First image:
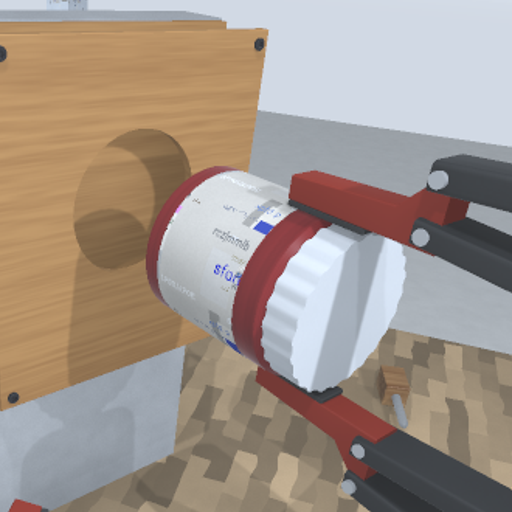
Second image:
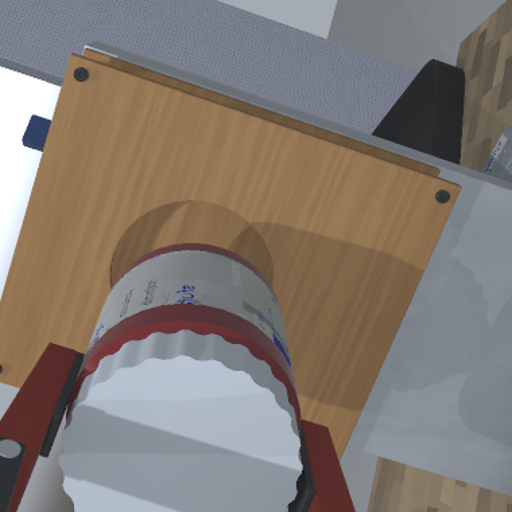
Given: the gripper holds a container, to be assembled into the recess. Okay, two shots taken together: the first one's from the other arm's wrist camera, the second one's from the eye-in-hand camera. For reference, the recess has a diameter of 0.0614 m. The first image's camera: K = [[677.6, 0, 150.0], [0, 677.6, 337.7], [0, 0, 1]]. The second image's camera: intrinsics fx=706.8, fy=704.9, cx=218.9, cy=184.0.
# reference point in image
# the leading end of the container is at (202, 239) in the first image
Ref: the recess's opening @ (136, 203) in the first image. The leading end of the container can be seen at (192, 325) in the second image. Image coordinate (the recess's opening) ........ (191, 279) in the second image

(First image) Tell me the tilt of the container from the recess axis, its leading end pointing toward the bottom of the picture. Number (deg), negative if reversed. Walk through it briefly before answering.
Leading end at (202, 239)
50 mm back along its center line: (303, 291)
If it were straight, that would be at (303, 291)
The difference has a component of 0.1 px toward the bottom of the picture
At about 3.08 px/mm, that's 0.1 / 3.08 = 0.0 mm
Its rear end leans asin(0.0 / 50) = 0° that way
Answer: 0
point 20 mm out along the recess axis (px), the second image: (189, 301)
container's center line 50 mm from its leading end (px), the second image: (184, 415)
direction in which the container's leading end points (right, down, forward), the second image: [0.00, -0.26, 0.97]
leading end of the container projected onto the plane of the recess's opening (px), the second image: (196, 277)
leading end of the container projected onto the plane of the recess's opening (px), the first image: (138, 206)
